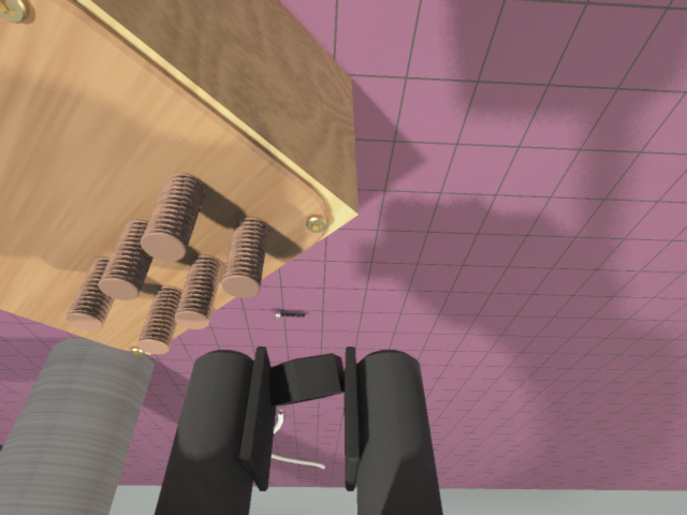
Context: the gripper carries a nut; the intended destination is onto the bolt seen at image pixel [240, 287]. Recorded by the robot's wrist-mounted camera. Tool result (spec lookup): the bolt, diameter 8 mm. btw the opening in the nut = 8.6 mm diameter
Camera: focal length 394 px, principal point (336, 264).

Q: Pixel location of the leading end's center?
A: (305, 361)

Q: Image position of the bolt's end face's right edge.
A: (259, 289)

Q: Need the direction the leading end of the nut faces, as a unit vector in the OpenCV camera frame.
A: [-0.19, -0.92, 0.34]

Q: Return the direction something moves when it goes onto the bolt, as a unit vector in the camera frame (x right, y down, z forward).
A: [0.00, -0.77, 0.63]

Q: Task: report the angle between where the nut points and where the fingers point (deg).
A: 24

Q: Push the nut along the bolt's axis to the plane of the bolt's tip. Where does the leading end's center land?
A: (308, 301)

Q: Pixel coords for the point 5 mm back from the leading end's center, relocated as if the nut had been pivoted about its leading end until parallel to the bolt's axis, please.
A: (303, 387)

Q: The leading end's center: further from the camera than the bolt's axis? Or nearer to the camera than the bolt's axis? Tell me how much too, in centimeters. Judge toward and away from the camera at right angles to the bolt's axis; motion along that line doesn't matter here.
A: 0.23 cm further

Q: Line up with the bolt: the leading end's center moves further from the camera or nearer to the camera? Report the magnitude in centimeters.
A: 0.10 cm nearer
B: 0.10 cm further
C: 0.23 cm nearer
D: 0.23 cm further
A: C

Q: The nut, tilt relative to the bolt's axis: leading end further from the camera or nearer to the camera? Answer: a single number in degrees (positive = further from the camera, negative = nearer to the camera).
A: -17

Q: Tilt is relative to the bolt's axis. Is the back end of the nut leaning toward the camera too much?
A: No

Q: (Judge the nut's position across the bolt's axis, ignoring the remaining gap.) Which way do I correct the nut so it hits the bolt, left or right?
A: left

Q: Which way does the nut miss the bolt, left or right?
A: right

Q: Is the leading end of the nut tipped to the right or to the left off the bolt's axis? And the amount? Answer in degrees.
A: 14 deg left
